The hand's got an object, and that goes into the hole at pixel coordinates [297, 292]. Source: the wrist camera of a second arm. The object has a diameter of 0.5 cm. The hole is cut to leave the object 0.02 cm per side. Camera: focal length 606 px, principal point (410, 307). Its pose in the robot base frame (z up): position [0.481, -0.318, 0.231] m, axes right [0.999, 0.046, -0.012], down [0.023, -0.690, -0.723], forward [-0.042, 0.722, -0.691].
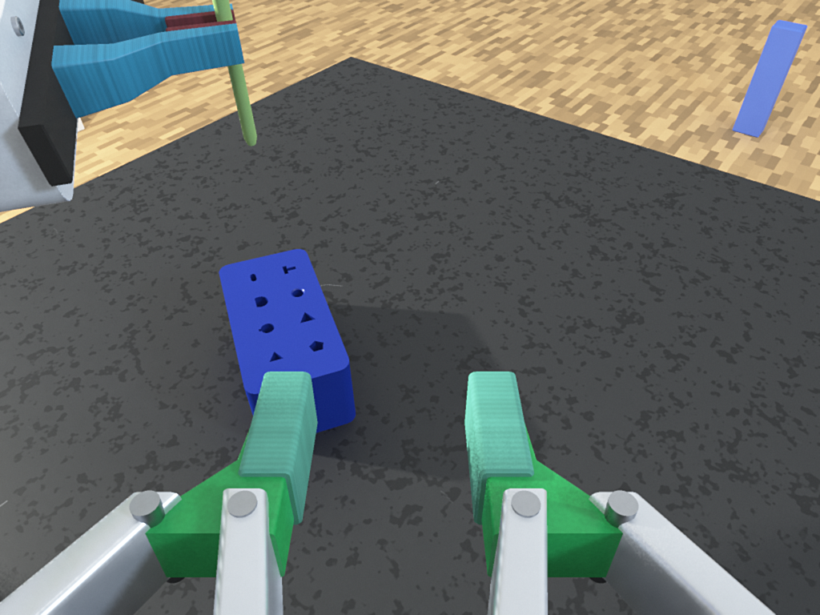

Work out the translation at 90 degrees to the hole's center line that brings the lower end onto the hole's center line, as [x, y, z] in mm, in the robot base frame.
[6.4, 2.0, 0.0]
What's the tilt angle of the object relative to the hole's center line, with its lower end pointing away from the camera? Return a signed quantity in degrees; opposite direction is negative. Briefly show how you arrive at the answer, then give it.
If it were straight, the object would be seen about 63° from end-on
It's seen about 54° from end-on
Its back end leans 63 - 54 = 9° towards the camera, so its lower end points away from the camera
Answer: 9
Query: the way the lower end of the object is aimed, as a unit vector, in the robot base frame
[-0.04, 0.14, -0.99]
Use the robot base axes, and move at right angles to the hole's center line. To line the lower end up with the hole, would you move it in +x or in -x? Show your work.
Move right ≈ 6.7 mm, along [0.95, 0.31, 0.00]
Move away from the camera ≈ 0.0 mm, along [-0.31, 0.95, 0.00]
x: 6.7 × 0.95 + 0.0 × -0.31 = 6.4 mm
Answer: +x
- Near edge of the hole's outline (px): (298, 296)
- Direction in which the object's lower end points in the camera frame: [-0.02, 0.62, 0.78]
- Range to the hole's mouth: 29.4 cm
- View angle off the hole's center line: 49 degrees
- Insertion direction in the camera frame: [0.01, 0.72, 0.69]
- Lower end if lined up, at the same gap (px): (269, 140)
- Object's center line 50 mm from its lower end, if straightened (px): (222, 4)
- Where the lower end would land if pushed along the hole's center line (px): (283, 295)
